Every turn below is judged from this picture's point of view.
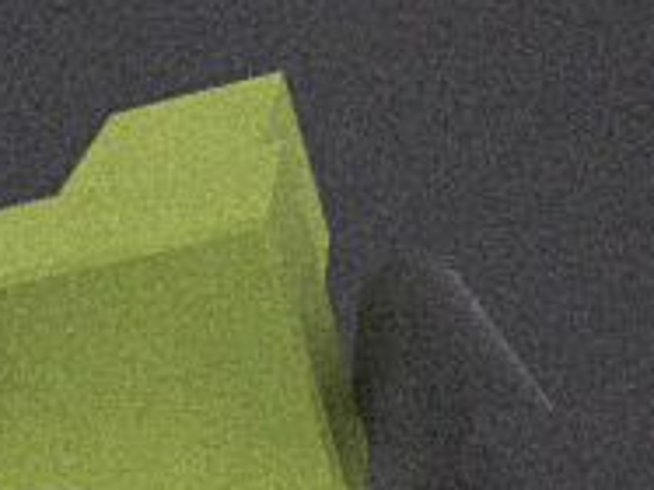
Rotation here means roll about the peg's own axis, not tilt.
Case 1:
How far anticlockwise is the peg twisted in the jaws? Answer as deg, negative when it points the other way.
+18

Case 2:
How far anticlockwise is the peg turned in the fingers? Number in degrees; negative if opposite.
+18
